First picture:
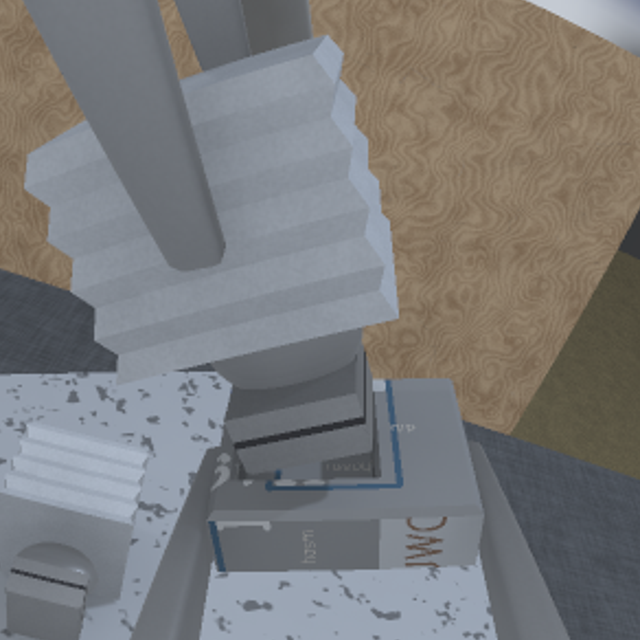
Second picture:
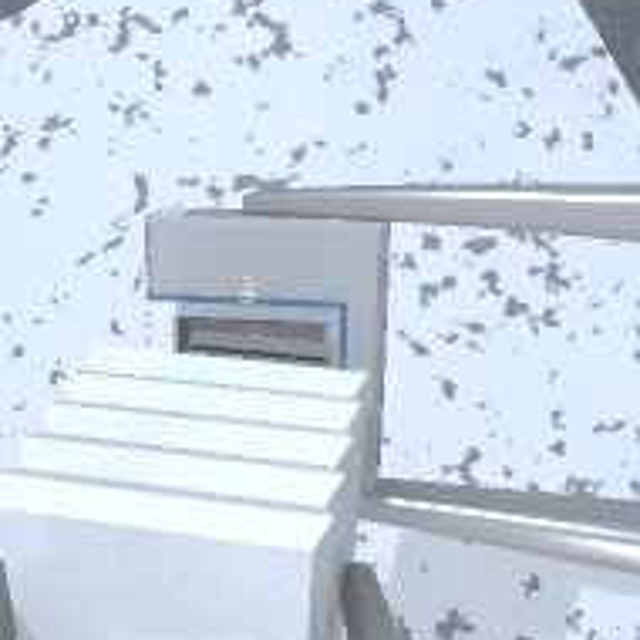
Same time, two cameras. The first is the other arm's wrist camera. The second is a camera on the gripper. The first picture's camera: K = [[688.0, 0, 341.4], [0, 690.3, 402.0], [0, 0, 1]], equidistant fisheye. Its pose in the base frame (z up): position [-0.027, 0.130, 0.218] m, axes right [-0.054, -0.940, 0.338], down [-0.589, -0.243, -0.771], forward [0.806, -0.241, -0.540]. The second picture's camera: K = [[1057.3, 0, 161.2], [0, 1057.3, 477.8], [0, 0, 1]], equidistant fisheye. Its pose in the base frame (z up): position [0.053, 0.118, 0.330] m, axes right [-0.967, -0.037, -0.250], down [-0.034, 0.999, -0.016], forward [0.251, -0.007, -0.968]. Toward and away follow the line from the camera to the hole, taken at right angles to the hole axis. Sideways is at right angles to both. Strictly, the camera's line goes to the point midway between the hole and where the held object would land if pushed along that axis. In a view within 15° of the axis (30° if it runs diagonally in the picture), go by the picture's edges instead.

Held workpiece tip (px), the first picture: (314, 426)
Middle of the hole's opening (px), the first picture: (306, 431)
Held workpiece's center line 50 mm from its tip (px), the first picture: (232, 197)
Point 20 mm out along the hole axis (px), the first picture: (301, 351)
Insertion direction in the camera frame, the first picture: [0.02, 0.81, 0.59]
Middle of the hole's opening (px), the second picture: (249, 396)
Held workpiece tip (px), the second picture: (263, 393)
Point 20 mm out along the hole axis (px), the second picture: (230, 427)
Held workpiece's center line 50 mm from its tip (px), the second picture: (196, 560)
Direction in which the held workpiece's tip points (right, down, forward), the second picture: [0.28, -0.56, 0.78]
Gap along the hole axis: 3.9 mm
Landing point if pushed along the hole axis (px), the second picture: (266, 388)
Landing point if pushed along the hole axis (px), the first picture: (315, 441)
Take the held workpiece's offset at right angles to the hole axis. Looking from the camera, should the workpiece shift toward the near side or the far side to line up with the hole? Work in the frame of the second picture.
Far side
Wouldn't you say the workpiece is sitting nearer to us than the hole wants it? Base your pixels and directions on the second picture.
Yes
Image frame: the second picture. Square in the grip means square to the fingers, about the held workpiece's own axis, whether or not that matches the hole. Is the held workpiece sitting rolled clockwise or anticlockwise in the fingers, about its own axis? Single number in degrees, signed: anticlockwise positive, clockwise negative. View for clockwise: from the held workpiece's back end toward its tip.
2
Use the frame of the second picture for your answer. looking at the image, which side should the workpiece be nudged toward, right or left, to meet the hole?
left
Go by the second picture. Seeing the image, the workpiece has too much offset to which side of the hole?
The right
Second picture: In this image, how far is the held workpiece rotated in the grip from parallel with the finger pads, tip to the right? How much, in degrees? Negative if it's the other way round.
15
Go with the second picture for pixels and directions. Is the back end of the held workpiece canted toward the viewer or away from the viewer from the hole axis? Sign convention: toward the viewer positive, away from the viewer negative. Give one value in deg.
-14
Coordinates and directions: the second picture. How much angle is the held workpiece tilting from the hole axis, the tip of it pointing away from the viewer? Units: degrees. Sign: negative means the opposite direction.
-14
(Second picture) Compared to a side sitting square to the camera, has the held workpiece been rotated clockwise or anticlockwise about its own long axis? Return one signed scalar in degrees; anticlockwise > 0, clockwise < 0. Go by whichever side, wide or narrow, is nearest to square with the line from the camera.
18
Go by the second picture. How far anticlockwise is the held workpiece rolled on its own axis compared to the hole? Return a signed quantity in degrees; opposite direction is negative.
-2
